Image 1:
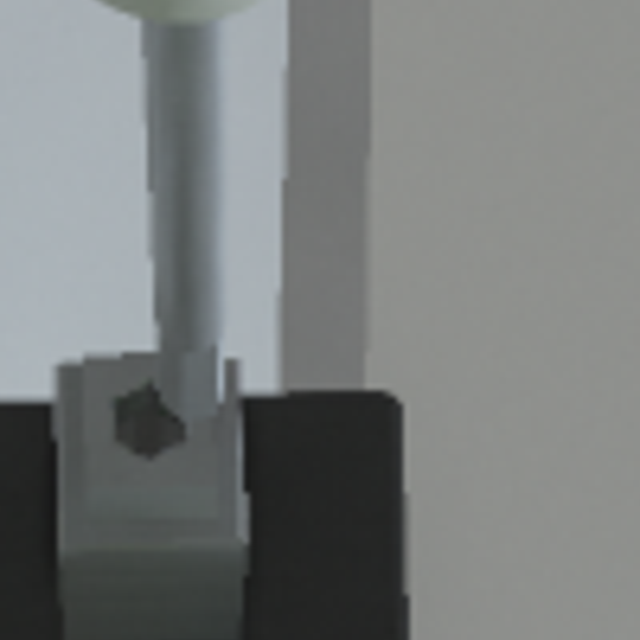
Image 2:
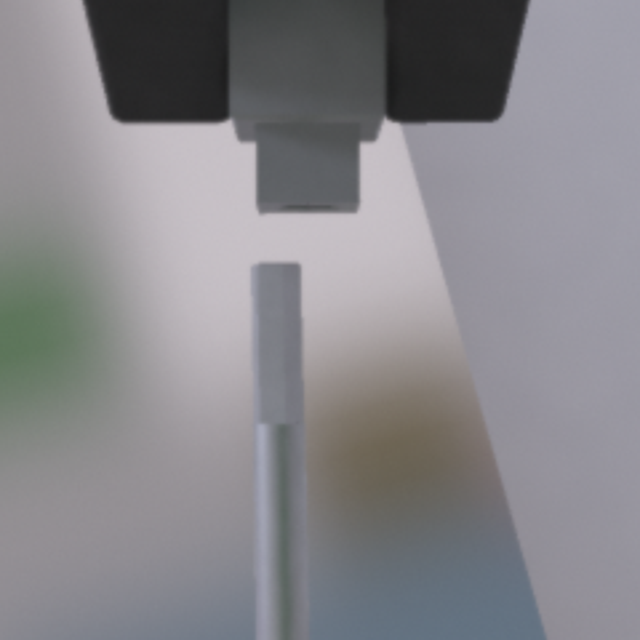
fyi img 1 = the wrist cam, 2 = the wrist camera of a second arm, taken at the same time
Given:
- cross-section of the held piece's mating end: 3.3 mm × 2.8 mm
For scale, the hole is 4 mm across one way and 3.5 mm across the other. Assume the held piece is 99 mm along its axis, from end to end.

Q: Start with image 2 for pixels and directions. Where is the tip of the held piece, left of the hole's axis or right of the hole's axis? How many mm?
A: 2 mm left

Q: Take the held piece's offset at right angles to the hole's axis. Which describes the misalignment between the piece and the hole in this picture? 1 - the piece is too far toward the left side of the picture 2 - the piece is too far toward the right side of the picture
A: 1

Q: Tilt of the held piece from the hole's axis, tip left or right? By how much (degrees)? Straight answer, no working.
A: 1.0° left

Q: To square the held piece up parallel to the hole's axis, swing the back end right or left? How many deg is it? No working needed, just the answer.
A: 1.0° left
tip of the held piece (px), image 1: [192, 393]
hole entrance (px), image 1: [149, 419]
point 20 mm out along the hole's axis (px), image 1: [149, 269]
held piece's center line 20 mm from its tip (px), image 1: [188, 236]
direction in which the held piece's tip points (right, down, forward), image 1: [-0.01, 0.42, 0.91]
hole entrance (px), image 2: [308, 208]
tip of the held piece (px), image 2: [275, 263]
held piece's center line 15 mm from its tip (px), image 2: [280, 504]
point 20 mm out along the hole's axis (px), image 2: [309, 528]
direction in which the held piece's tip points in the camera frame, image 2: [-0.02, -0.99, 0.10]
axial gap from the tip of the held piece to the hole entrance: 3 mm
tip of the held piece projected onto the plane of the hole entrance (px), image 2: [275, 208]
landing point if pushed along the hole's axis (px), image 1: [191, 417]

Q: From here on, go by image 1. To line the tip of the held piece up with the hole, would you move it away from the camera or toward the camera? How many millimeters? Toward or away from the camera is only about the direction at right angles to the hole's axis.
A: 0 mm

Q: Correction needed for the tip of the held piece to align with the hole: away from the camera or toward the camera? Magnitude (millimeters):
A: 0 mm

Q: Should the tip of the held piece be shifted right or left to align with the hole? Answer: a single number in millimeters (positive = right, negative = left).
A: -2
